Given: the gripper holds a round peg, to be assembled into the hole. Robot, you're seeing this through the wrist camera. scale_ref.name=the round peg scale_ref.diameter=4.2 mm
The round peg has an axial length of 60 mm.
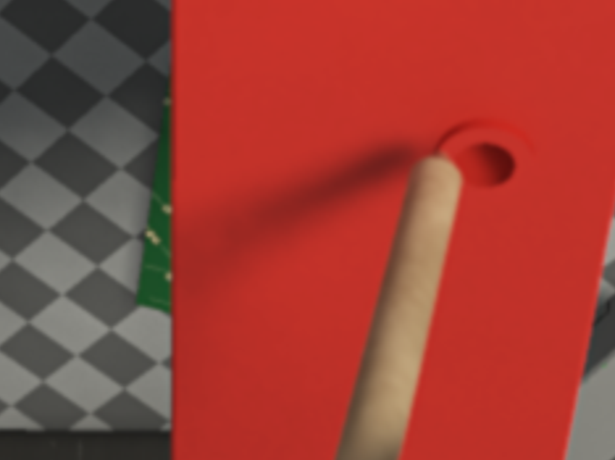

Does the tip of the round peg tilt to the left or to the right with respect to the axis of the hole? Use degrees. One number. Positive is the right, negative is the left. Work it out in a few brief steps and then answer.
Tip at (440, 155)
20 mm back along its center line: (392, 353)
If it were straight, that would be at (435, 357)
The difference has a component of 43.3 px to the left
At about 14.04 px/mm, that's 43.3 / 14.04 = 3.1 mm
Its rear end leans asin(3.1 / 20) = 9° that way, so its tip points to the right
Answer: +9
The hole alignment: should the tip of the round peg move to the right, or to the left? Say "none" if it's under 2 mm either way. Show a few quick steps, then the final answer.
Tip at (440, 155), hole at (484, 165)
Gap along the axis ≈ 1.4 mm
Pushed straight in, it lands at (441, 143)
Its miss has a component of 44.1 px to the left
Scale that way ≈ 12.04 px/mm
Offset = 44.1 / 12.04 = 3.7 mm
Answer: Right
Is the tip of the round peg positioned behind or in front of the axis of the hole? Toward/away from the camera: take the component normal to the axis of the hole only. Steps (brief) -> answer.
Tip at (440, 155), hole at (484, 165)
Gap along the axis ≈ 1.4 mm
Pushed straight in, it lands at (441, 143)
Its miss has a component of 21.4 px toward the viewer
Scale that way ≈ 8.9 px/mm
Offset = 21.4 / 8.9 = 2.4 mm
Answer: In front
